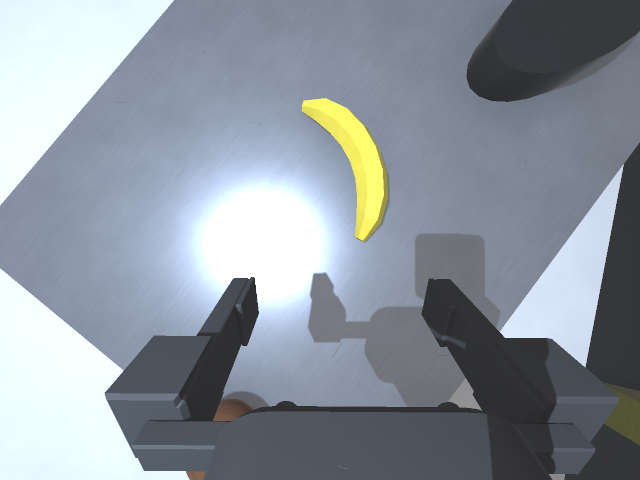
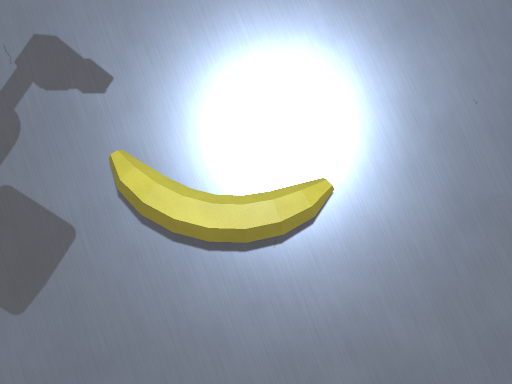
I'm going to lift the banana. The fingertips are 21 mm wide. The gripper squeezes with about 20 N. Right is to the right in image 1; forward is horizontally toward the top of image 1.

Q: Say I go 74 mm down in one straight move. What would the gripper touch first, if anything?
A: Nothing
